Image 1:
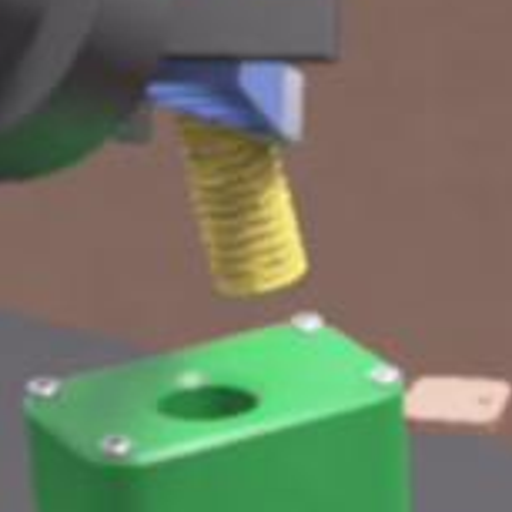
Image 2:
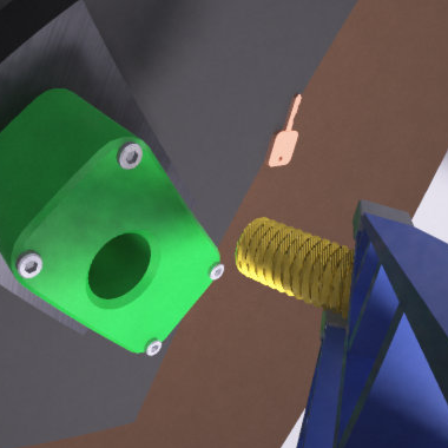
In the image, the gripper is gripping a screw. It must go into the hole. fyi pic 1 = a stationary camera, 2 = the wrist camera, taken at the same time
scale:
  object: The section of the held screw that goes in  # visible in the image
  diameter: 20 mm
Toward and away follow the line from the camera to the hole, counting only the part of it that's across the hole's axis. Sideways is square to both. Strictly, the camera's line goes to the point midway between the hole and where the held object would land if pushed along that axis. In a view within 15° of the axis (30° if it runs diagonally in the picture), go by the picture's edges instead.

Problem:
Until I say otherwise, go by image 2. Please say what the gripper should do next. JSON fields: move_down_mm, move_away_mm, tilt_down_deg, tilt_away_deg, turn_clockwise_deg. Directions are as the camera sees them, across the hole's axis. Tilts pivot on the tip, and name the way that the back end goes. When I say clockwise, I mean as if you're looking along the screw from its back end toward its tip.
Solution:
{"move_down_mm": 28.9, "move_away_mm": -33.8, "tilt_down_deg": 8, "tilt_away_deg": 6, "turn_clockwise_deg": 0}
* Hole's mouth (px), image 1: [207, 396]
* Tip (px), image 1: [260, 277]
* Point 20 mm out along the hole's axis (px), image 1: [201, 303]
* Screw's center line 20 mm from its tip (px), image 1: [238, 188]
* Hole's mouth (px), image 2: [124, 271]
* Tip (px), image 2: [254, 245]
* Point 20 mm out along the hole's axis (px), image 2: [173, 316]
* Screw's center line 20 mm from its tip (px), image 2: [306, 266]
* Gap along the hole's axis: 7.5 mm
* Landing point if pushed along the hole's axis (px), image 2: [237, 234]
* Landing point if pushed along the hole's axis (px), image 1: [262, 310]

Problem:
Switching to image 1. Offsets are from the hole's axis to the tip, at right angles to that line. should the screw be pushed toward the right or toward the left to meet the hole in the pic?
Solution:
toward the left

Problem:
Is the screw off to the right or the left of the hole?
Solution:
It's off to the right.
